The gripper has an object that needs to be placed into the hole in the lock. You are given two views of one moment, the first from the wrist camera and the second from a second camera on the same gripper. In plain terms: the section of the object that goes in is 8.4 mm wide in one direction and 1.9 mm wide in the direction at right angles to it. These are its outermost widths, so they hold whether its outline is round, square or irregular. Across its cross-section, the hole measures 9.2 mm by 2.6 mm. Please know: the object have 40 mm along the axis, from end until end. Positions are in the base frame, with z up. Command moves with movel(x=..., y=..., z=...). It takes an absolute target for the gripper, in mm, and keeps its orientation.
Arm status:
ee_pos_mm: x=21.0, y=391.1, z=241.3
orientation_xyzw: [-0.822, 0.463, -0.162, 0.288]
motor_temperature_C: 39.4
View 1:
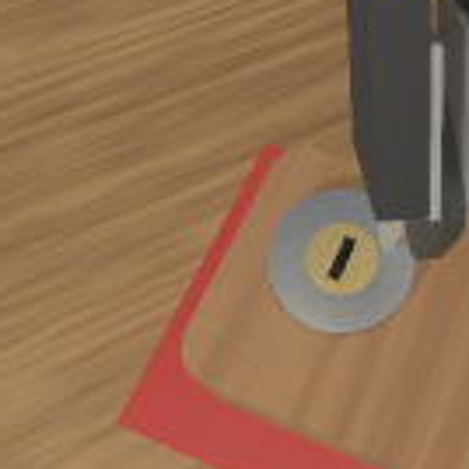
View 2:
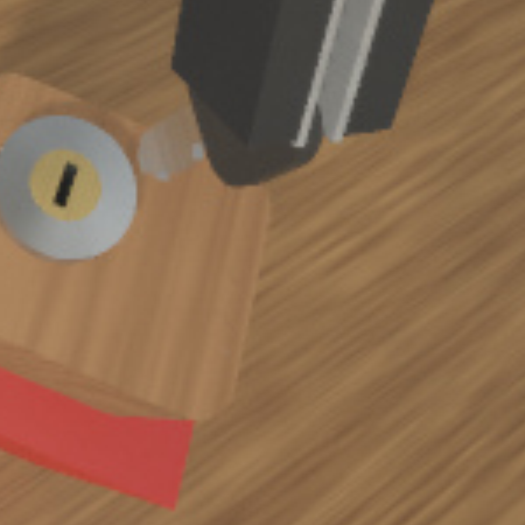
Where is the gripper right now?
x=21.0, y=391.1, z=241.3
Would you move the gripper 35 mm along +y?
movel(x=21.0, y=426.1, z=241.3)
